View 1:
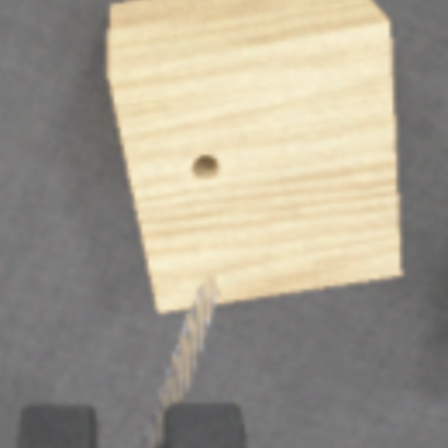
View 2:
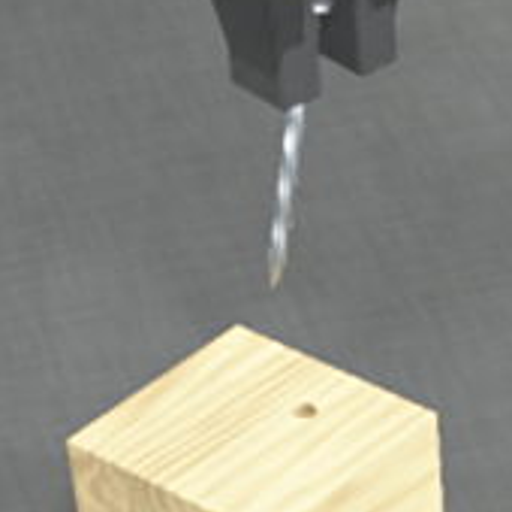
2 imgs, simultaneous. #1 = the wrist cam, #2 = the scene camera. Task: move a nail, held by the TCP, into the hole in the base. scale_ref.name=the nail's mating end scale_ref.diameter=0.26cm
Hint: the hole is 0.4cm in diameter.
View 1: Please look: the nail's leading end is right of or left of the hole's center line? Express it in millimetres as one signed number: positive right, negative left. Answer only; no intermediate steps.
-1.4

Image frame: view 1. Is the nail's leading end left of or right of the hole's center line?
left

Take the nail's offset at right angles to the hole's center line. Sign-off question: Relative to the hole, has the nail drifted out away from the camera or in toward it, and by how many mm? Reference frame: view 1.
Out away from the camera, 5.2 mm

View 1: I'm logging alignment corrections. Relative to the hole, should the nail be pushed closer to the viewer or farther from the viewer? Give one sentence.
It should be pushed closer to the viewer.
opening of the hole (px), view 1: (205, 167)
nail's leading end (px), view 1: (214, 273)
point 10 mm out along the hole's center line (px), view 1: (212, 201)
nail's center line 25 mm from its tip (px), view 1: (168, 407)
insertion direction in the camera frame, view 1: [0.02, -0.50, 0.87]
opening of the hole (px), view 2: (304, 410)
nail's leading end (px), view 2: (274, 285)
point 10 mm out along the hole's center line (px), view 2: (299, 353)
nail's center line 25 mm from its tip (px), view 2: (296, 119)
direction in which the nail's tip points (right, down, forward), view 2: [-0.14, 0.86, 0.49]
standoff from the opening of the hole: 18.9 mm
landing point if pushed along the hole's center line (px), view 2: (284, 394)
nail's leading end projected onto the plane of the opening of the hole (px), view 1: (201, 200)
